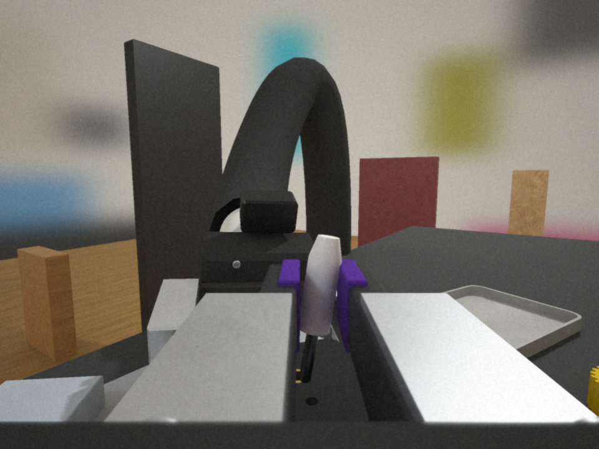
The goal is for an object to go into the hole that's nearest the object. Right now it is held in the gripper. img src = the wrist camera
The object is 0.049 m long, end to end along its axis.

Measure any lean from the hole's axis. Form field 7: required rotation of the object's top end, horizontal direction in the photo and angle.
Left, 9°
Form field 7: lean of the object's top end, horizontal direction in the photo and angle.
Right, 9°
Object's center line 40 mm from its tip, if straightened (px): (304, 263)
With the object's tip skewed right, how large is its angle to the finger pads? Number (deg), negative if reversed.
-9
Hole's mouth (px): (311, 401)
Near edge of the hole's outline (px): (311, 405)
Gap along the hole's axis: 7 mm
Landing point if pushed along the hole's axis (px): (304, 401)
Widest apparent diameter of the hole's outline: 13 px
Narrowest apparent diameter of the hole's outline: 8 px
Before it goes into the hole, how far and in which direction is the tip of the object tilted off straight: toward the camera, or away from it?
3° toward the camera
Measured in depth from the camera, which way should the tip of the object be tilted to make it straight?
Away from the camera
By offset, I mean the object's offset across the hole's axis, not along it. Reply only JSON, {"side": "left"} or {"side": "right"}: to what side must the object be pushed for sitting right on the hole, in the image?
{"side": "right"}
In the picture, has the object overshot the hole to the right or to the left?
It has overshot to the left.
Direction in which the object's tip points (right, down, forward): [-0.16, 0.98, 0.08]
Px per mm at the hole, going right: 3.0
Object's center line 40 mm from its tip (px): (324, 263)
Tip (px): (304, 381)
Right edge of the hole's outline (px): (318, 401)
